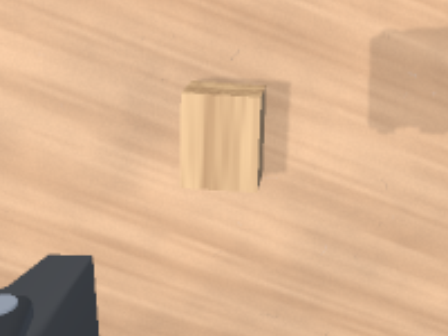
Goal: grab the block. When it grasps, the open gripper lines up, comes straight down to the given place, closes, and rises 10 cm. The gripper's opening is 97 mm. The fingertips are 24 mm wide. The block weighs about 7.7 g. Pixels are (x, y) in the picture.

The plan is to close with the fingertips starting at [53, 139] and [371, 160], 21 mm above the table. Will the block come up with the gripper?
No.
